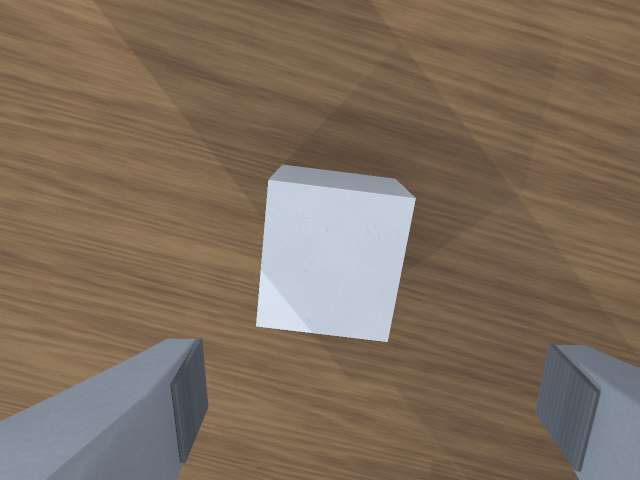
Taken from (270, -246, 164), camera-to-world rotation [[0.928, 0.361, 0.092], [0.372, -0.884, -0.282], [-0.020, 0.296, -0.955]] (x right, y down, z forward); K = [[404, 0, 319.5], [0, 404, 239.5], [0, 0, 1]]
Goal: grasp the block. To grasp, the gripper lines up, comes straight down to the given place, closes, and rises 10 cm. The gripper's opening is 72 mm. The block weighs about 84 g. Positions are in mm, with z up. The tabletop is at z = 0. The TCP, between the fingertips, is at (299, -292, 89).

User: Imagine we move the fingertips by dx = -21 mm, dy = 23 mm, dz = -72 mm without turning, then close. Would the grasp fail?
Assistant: No.

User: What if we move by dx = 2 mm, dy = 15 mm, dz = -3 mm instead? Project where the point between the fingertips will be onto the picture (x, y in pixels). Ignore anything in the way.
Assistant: (407, 311)

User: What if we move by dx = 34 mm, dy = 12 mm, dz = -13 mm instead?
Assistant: (514, 349)

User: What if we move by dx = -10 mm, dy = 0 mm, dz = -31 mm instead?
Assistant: (327, 297)

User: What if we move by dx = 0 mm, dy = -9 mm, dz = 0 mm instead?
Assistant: (355, 408)
